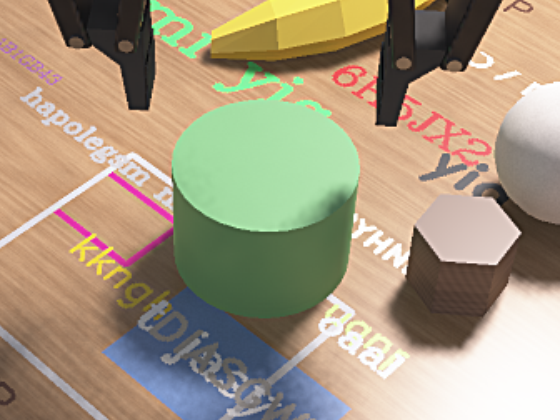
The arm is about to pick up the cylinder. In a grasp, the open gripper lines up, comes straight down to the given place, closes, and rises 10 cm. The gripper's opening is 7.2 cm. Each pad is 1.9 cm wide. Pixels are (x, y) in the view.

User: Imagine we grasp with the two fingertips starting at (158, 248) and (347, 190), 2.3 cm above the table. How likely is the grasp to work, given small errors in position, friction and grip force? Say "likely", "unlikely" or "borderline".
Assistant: borderline
